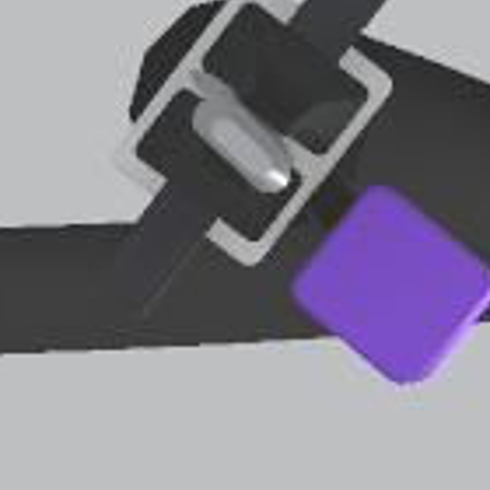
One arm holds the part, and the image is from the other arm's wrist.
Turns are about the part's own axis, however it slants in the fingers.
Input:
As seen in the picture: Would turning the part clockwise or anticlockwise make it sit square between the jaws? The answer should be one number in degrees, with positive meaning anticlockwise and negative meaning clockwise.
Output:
6
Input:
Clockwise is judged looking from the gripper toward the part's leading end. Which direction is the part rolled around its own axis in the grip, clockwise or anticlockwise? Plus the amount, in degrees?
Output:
6° anticlockwise
